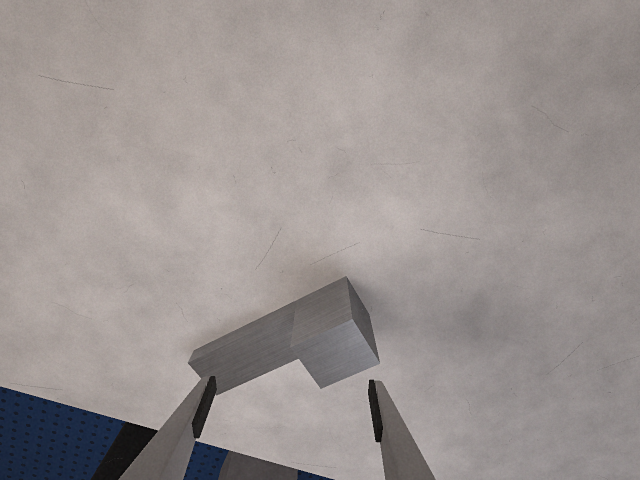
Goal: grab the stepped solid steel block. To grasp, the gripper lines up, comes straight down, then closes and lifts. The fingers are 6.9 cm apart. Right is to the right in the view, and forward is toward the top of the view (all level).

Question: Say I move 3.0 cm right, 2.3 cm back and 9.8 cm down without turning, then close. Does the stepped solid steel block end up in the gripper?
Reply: No

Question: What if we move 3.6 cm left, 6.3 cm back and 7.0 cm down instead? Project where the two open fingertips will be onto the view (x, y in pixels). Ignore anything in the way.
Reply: (204, 376) and (301, 378)

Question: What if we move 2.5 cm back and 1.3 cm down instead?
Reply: (229, 399) and (362, 402)

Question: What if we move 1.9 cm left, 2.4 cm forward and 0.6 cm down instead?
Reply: (170, 330) and (325, 334)

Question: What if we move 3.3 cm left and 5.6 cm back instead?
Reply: (164, 466) and (299, 469)
